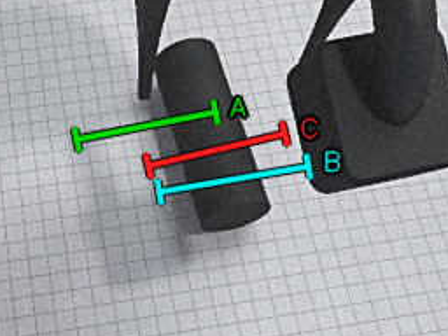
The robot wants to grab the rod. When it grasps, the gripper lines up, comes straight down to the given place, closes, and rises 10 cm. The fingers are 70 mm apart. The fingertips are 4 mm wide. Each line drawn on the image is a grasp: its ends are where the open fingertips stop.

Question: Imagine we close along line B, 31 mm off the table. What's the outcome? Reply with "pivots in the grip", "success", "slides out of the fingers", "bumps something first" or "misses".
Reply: slides out of the fingers
